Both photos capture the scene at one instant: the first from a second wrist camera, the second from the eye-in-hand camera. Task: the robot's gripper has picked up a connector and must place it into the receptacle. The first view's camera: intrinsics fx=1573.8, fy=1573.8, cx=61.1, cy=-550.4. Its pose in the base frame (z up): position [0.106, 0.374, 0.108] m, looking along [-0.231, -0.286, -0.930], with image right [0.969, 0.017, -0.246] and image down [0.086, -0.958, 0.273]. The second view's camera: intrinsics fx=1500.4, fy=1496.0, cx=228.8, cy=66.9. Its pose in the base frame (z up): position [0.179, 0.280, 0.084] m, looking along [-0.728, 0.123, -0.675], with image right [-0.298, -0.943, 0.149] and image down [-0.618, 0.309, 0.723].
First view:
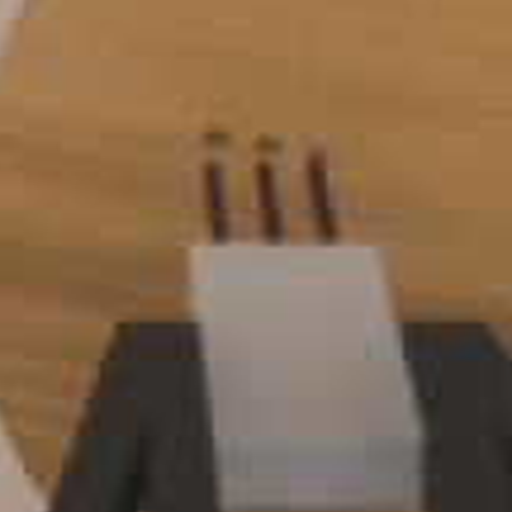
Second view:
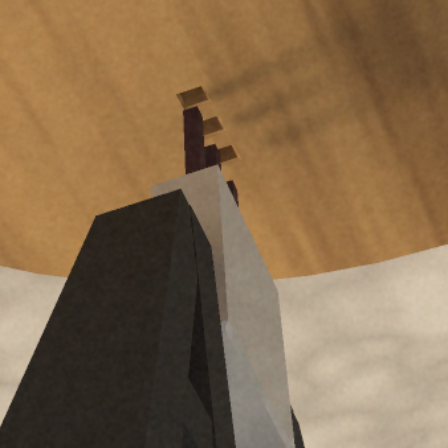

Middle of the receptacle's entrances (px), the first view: (266, 149)
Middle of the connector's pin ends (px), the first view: (262, 167)
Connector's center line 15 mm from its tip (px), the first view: (293, 345)
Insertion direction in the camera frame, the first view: [0.25, -0.27, 0.93]
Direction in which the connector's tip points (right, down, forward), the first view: [0.00, -0.26, 0.97]
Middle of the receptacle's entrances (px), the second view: (209, 128)
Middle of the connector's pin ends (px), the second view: (210, 151)
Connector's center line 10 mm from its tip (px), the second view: (216, 244)
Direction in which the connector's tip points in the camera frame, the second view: [-0.05, -0.56, 0.83]
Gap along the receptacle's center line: 2.1 mm
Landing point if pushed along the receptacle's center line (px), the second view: (206, 129)
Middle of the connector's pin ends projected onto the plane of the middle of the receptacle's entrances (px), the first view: (266, 147)
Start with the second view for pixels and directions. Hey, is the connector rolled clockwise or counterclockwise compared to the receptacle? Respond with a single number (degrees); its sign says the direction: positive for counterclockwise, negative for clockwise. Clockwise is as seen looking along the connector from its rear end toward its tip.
1
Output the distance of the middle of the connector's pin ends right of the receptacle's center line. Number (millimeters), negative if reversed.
-0.2
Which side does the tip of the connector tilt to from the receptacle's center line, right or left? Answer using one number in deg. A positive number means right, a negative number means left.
4
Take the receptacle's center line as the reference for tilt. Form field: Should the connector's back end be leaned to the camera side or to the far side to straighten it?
The back end should be leaned 14° to the far side.
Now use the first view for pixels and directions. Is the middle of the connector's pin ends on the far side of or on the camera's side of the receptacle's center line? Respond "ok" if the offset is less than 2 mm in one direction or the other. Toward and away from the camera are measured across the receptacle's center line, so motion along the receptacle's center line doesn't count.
ok
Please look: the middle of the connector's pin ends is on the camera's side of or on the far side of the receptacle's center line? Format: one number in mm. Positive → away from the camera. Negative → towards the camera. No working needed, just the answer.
-0.2
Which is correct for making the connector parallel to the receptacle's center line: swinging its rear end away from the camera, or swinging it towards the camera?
Away
